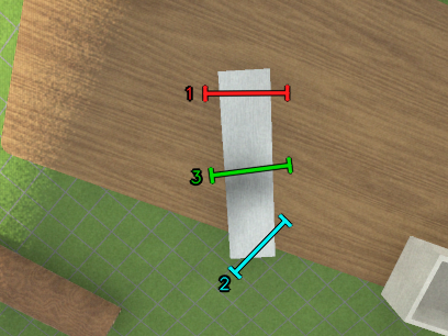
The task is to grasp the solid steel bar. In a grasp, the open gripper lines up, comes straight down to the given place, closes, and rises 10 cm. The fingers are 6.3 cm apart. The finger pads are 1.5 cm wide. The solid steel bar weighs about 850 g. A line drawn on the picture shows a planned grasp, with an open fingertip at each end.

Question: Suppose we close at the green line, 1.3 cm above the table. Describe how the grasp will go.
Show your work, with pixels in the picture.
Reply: Open fingertips: (211, 175) and (289, 165)
Way in: clear.
The fingers overlap it by 0.7 cm from their tips.
Width at the pads: 3.8 cm
Once gripped, the pads press on it head-on.
Weight: about 850 g
Center of mass: (248, 169), 0.1 cm horizontally from the middle of where it's gripped
The pads can hold that.
Answer: It's held firmly, and lifts cleanly.
